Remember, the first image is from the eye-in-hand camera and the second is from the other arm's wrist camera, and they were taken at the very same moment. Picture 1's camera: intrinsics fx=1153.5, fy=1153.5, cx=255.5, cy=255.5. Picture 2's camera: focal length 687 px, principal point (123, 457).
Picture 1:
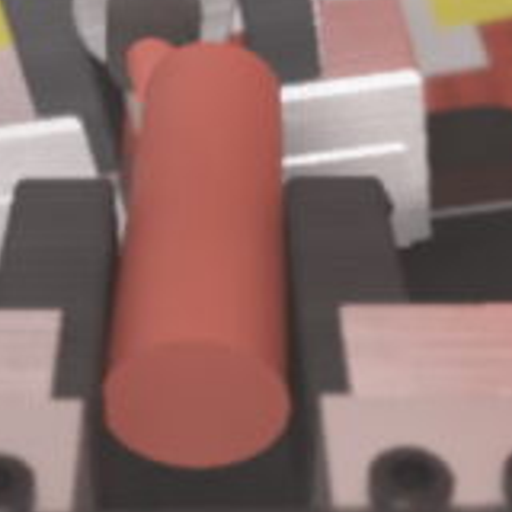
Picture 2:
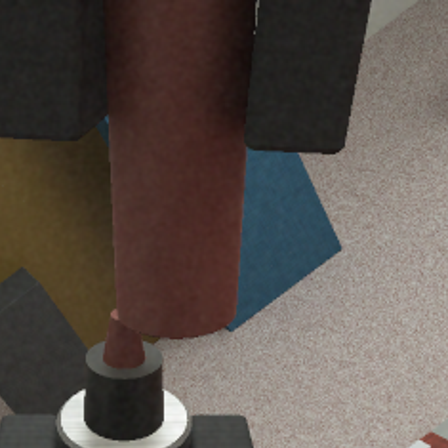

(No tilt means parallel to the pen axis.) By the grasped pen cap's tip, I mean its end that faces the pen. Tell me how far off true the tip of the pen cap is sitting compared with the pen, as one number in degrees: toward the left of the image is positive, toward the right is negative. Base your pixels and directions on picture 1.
-3°

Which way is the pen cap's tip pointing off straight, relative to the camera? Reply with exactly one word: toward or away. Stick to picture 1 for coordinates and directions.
away

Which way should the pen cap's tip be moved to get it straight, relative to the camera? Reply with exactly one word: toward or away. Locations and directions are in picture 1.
toward

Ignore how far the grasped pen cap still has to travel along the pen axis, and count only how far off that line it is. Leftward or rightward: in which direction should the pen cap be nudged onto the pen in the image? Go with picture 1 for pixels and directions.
Leftward

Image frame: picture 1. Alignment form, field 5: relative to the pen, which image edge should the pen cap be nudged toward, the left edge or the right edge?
Left edge
